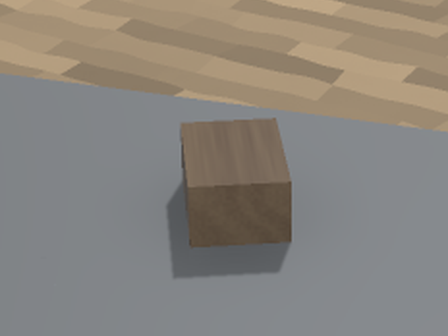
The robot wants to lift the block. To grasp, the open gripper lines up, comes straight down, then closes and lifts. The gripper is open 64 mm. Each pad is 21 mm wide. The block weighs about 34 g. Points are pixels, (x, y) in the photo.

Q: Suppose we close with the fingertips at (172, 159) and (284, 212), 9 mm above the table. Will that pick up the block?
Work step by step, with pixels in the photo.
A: Way in: a finger hits the block at (267, 183).
Answer: No.
